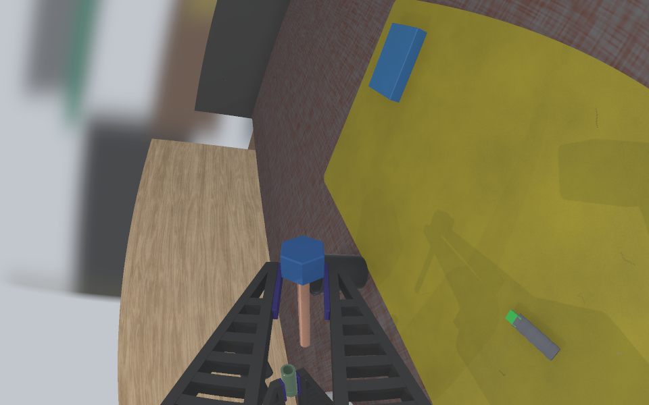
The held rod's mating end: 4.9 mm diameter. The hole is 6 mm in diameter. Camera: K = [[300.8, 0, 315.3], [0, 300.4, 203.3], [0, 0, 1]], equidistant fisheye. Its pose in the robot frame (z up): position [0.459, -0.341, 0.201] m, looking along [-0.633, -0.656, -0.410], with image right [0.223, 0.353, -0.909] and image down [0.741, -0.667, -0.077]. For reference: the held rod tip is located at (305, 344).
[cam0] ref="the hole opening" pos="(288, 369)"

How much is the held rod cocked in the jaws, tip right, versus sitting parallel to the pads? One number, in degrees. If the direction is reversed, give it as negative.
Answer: 0
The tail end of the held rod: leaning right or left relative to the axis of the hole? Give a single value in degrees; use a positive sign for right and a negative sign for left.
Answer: 0
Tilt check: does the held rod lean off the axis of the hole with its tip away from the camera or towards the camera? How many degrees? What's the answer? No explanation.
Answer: 0°
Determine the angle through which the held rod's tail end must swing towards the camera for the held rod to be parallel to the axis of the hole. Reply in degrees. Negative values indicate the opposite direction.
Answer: 0
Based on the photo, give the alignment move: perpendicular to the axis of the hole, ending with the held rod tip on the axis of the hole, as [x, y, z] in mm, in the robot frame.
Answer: [-4.2, -4.1, 8.6]
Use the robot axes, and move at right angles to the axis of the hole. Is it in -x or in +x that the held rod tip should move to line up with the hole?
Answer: -x
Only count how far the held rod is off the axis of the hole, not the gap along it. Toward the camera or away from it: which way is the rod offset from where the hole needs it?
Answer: Toward
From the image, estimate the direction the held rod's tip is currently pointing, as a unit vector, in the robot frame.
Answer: [0.36, -0.90, -0.25]
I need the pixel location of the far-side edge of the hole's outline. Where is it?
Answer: (287, 365)
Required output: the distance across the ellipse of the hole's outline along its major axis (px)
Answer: 11 px
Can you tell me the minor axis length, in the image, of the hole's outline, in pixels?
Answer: 9 px
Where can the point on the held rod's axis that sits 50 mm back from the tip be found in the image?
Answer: (302, 267)
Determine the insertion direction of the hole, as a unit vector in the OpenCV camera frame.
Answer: [-0.01, 0.88, 0.47]
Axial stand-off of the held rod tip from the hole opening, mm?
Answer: 29.5 mm
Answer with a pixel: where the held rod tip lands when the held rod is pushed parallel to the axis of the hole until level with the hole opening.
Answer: (306, 373)
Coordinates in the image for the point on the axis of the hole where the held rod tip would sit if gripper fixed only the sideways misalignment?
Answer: (284, 340)
